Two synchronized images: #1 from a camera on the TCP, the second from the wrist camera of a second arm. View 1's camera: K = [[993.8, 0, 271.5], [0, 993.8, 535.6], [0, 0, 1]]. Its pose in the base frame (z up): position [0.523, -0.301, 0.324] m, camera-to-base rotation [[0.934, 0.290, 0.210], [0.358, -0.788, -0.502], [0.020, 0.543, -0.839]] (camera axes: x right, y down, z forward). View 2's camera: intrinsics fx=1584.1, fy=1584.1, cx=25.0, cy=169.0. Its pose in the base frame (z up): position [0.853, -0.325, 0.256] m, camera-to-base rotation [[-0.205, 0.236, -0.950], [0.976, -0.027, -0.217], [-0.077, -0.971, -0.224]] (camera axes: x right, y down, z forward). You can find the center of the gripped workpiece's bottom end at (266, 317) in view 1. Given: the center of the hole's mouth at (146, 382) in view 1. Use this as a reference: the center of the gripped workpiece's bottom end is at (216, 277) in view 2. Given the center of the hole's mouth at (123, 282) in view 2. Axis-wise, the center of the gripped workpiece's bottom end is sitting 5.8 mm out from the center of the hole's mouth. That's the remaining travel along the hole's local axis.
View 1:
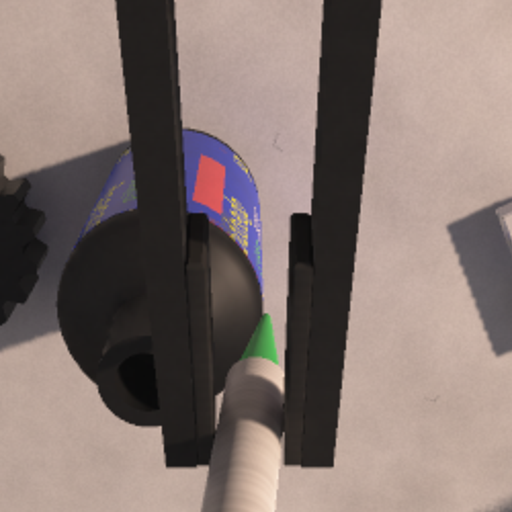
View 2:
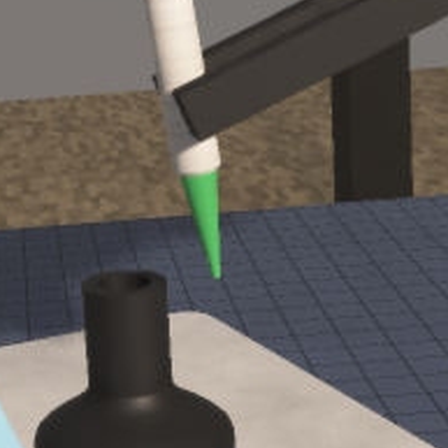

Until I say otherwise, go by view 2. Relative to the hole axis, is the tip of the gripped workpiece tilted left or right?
right
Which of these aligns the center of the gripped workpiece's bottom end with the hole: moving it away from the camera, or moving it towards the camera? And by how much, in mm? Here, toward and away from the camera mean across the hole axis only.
18.2 mm away
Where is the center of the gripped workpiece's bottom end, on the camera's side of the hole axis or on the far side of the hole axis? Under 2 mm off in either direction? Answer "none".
camera's side
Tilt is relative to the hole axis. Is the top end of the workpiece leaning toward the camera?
No
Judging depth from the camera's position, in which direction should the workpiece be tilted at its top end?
Toward the camera's position
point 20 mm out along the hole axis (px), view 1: (136, 432)
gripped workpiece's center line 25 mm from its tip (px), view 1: (255, 391)
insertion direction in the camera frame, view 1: [-0.02, -0.54, 0.84]
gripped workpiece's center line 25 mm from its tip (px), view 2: (195, 156)
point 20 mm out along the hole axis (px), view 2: (117, 192)
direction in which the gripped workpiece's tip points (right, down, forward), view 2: [0.19, 0.97, 0.16]
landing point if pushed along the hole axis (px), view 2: (217, 304)
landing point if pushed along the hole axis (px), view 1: (265, 305)
